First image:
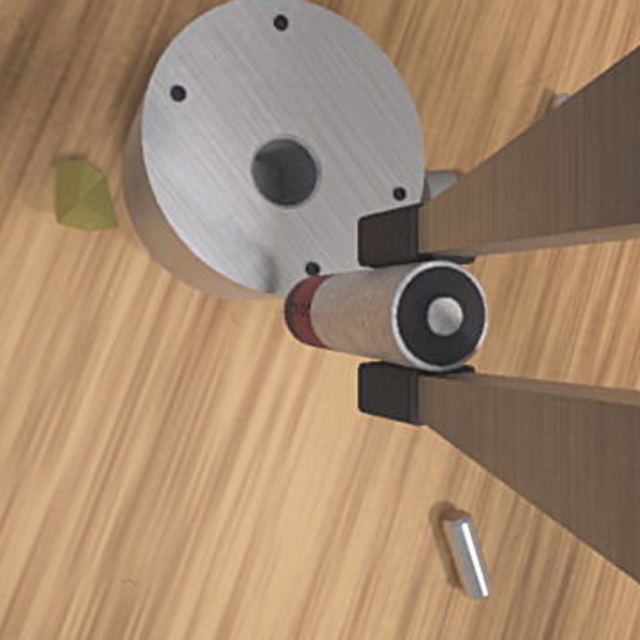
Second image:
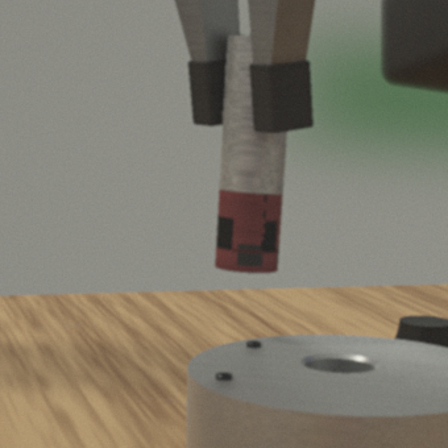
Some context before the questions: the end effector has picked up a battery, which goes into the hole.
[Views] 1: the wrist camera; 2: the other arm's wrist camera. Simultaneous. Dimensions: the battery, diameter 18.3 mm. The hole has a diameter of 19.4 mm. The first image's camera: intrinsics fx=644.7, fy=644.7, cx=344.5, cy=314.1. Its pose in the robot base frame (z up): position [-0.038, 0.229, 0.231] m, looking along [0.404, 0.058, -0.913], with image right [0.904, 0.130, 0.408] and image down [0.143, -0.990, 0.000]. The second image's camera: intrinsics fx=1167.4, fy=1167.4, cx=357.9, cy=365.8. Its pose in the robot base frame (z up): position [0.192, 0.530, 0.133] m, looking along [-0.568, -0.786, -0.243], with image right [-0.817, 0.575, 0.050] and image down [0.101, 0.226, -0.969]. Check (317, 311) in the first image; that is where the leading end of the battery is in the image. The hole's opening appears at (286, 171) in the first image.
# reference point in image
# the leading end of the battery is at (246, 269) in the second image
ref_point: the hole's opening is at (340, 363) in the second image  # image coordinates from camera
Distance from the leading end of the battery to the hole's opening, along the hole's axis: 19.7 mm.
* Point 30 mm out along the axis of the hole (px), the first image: (327, 146)
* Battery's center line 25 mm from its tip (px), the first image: (353, 312)
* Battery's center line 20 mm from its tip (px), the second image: (250, 200)
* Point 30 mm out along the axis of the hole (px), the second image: (345, 253)
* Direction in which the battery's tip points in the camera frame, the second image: [-0.08, 0.98, 0.19]
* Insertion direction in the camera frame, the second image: [-0.05, 0.97, 0.24]
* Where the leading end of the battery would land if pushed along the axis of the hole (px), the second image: (244, 335)
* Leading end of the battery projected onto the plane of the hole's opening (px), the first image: (292, 311)
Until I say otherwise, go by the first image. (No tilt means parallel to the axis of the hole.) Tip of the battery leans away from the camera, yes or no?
Yes
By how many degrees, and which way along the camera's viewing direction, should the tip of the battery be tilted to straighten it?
3° toward the camera
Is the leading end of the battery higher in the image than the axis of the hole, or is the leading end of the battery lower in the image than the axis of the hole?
Lower
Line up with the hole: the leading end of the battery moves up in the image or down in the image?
Up
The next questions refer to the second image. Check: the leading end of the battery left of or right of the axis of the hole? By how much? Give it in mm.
27.2 mm left
